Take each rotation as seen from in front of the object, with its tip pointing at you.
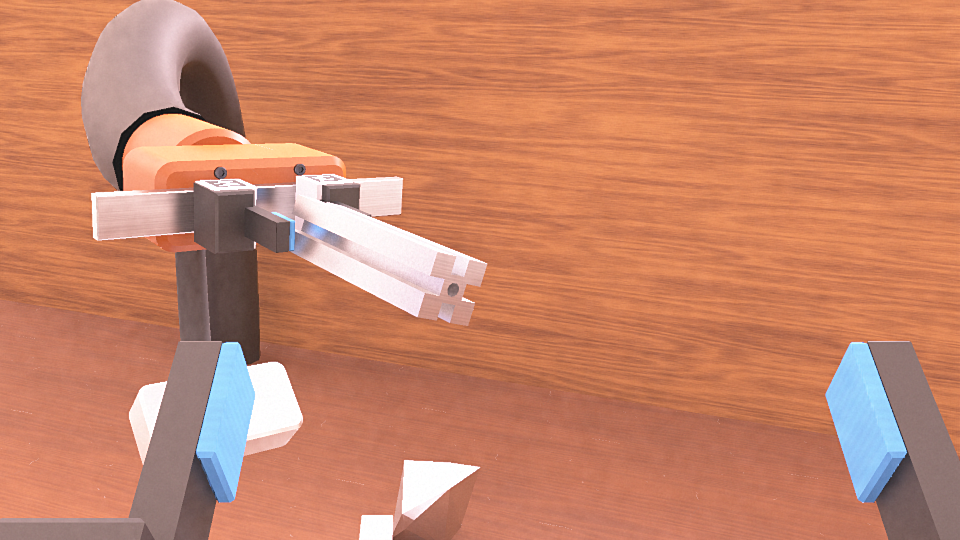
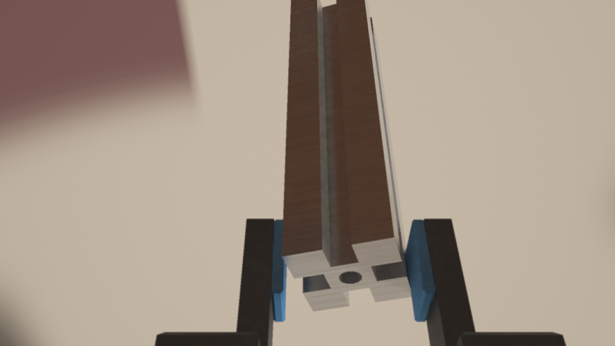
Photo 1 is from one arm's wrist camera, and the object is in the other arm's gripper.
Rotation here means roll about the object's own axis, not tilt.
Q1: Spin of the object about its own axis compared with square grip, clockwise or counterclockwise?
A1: clockwise
